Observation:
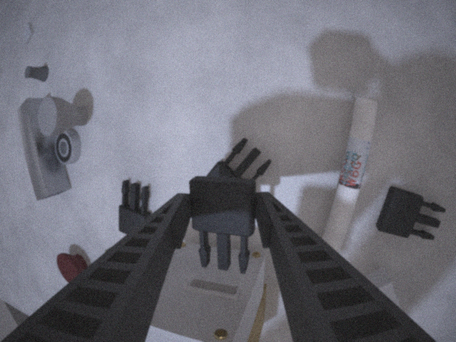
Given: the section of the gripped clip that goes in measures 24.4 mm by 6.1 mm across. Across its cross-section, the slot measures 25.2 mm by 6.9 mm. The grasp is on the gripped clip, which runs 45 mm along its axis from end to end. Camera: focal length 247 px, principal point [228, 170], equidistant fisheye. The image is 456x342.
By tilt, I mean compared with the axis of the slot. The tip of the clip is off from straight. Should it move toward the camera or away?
toward

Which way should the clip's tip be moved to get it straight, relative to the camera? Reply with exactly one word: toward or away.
toward

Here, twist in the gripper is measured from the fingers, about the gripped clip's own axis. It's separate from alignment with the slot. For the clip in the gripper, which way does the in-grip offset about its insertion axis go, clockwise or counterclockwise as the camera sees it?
clockwise

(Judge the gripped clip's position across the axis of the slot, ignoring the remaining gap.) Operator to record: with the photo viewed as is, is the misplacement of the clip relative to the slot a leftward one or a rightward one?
Rightward

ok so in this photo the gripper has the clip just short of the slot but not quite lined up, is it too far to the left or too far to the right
too far to the right

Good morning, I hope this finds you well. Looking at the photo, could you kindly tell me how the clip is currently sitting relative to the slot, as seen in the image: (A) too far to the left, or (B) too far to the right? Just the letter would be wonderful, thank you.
B
